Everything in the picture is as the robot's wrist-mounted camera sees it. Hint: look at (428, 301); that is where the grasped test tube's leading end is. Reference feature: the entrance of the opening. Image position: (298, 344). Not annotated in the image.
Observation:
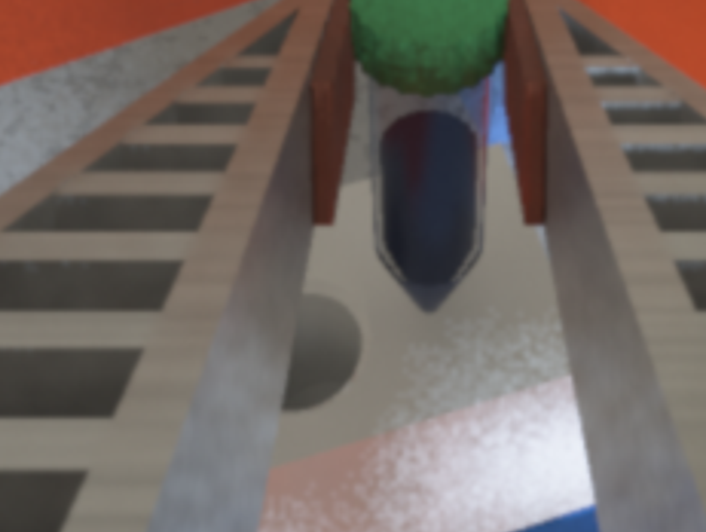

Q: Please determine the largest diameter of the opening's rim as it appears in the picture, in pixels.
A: 132
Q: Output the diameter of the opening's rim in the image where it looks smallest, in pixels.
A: 110
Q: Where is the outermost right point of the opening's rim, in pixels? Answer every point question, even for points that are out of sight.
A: (359, 326)
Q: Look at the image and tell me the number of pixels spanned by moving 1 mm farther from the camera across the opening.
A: 6.5
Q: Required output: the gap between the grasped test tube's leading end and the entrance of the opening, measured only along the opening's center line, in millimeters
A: 1.2
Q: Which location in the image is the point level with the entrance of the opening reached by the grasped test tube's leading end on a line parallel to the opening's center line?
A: (429, 307)
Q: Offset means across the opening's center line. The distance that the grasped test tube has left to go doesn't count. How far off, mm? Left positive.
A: -18.7 mm
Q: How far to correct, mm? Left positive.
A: 18.7 mm
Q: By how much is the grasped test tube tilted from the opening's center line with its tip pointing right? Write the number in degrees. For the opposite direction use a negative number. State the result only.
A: -6.3
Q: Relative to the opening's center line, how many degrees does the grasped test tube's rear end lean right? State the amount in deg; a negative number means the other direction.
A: 6.3
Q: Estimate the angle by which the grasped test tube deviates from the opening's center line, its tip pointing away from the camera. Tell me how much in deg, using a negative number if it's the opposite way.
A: -0.9
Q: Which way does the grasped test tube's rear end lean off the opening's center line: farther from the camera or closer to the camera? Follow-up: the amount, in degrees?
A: 0.9° farther
